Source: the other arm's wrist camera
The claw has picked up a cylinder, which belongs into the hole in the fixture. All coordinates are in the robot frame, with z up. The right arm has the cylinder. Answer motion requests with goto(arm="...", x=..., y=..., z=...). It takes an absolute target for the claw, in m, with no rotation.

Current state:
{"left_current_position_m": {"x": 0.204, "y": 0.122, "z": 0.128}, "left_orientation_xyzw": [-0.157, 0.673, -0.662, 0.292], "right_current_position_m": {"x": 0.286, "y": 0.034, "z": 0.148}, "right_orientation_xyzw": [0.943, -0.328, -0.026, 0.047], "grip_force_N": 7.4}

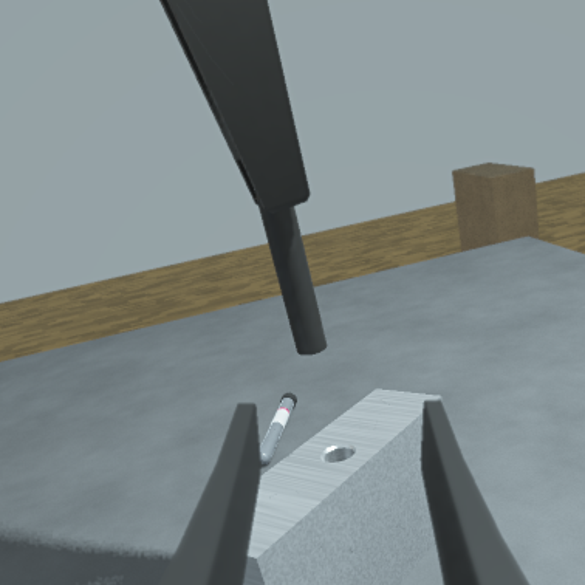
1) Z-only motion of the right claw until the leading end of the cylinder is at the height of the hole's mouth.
goto(arm="right", x=0.286, y=0.034, z=0.107)
